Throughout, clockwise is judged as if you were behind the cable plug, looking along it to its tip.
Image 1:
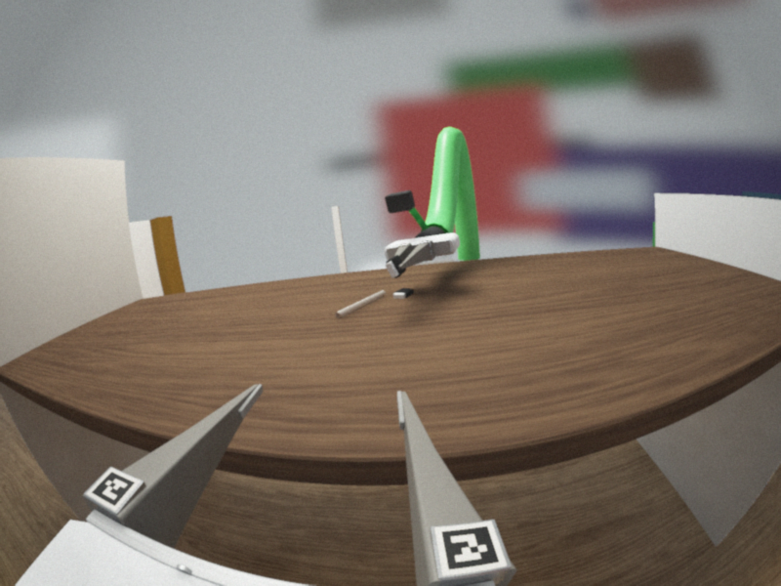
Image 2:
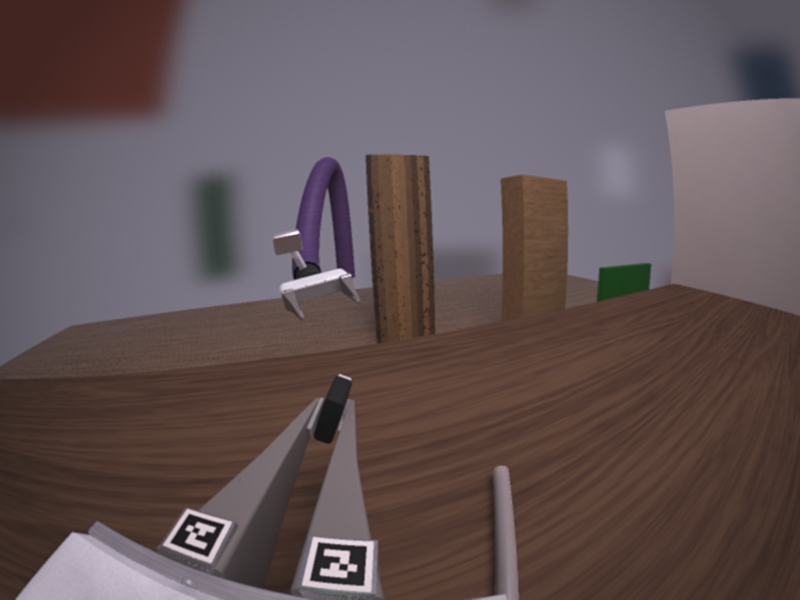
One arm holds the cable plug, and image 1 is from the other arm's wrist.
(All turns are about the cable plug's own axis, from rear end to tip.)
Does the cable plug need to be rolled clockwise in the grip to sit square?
No

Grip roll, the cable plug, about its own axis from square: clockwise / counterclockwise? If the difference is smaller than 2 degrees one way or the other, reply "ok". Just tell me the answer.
Clockwise
